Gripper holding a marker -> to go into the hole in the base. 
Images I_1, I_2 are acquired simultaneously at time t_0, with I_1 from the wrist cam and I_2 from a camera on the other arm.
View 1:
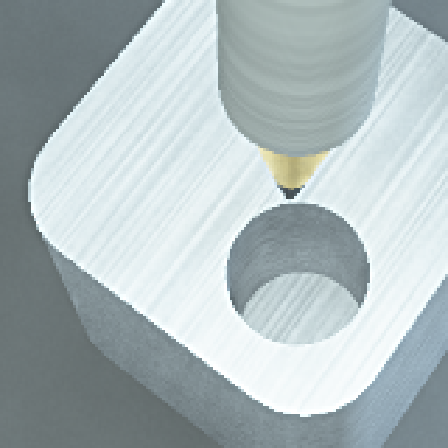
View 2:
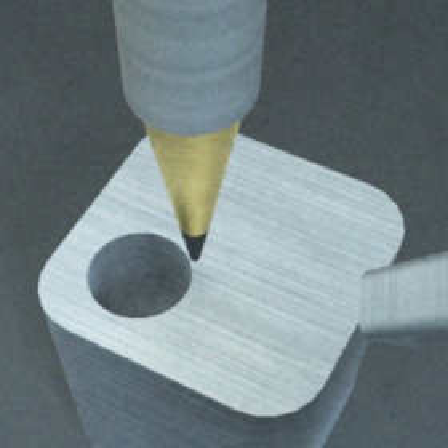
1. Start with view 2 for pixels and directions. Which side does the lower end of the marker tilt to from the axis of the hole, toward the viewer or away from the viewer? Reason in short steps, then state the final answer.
Lower end at (195, 257)
30 mm back along its center line: (192, 130)
If it were straight, that would be at (190, 123)
The difference has a component of 7.3 px toward the viewer
At about 5.19 px/mm, that's 7.3 / 5.19 = 1.4 mm
Its upper end leans asin(1.4 / 30) = 3° that way, so its lower end points away from the viewer
=> Away

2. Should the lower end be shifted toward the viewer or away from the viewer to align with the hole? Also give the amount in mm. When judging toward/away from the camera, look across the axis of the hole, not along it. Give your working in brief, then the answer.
View 2: lower end at (195, 257), hole at (139, 274)
View 1: lower end at (290, 192), hole at (297, 272)
Let g be the gap along the axis, d the offset away from view 2's camera, and s the offset to the right in view 2
s ≈ 10.0 mm
In view 2 it looks 1.7 mm out along the axis: 0.61 g + 0.79 d - 0.05 s = 1.7
In view 1 it looks -0.2 mm across the axis (right is positive): -0.99 d + 0.12 s = -0.2
Solving: g = 1.8 mm, d = 1.4 mm
=> Toward, 1.4 mm

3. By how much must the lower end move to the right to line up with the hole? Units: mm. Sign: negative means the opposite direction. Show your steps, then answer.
Lower end at (195, 257), hole at (139, 274)
Gap along the axis ≈ 1.7 mm
Pushed straight in, it lands at (195, 263)
Its miss has a component of 56.5 px to the right
Scale that way ≈ 5.63 px/mm
Offset = 56.5 / 5.63 = 10.0 mm
=> -10.0

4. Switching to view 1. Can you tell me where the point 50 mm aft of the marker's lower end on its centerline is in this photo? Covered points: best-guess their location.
(300, 39)

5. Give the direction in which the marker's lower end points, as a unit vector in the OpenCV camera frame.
[-0.03, 0.52, 0.86]

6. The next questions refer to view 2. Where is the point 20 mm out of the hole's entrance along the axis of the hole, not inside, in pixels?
(128, 194)

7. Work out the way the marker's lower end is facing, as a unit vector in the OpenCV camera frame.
[0.02, 0.39, 0.92]

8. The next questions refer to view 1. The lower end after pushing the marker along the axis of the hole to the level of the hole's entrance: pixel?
(290, 197)

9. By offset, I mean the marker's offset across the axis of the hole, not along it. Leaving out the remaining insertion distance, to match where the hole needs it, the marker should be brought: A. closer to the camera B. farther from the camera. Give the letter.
A
